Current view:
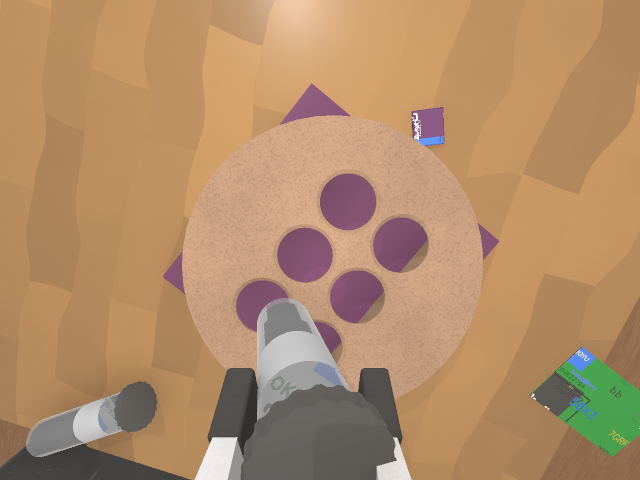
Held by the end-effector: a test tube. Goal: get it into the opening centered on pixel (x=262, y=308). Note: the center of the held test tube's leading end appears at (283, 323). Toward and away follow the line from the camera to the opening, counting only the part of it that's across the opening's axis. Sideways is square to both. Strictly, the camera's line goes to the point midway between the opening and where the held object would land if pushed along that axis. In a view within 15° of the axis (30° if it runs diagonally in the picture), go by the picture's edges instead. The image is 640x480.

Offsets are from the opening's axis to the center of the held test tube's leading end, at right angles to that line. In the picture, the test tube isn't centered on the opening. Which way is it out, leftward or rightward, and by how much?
Rightward, 14.5 mm
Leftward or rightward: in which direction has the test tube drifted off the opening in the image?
Rightward
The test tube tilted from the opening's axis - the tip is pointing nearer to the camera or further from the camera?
further
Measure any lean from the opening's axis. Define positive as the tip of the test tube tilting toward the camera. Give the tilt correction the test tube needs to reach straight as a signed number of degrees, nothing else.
6
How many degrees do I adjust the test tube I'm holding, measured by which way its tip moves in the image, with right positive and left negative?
11°
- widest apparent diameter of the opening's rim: 55 px
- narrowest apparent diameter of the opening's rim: 53 px
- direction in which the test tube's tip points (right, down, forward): [-0.21, -0.08, 0.97]
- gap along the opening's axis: 11.0 mm
